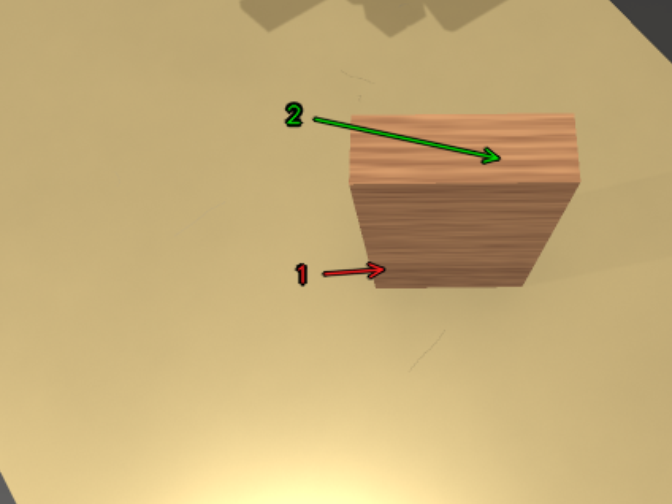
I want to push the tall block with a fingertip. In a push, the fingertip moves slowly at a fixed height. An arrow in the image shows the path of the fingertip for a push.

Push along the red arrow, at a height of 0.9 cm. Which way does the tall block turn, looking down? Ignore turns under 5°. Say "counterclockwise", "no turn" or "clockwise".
no turn
